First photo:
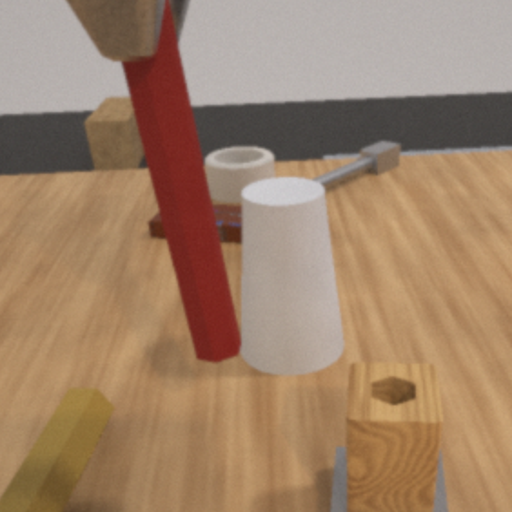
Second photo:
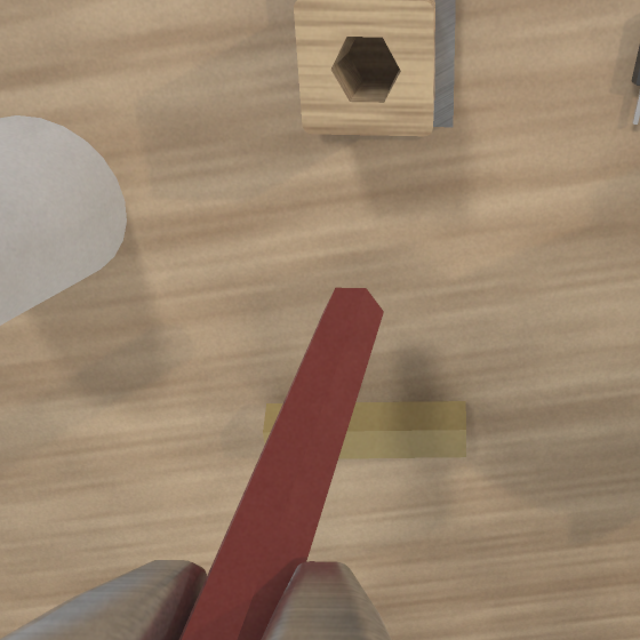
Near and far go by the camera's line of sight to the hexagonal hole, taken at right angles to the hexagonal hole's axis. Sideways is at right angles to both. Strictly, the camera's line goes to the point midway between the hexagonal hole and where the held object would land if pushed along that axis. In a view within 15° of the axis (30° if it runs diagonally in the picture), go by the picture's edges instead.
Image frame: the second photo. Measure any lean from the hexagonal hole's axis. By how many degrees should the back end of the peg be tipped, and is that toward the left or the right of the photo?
3°, toward the right.

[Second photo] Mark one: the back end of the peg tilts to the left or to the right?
left

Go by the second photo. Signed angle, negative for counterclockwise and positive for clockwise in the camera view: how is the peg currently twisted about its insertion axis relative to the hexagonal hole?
-3°

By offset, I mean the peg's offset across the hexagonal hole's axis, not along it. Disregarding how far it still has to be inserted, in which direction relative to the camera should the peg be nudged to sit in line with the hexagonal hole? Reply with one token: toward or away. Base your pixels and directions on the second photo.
toward

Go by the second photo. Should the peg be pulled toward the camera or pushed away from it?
pulled

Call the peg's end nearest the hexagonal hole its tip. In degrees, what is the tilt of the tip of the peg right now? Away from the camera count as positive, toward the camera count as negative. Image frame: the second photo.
-8°

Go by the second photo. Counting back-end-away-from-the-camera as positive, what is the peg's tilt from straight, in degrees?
8 degrees

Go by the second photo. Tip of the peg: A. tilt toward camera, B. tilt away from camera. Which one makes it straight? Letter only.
B
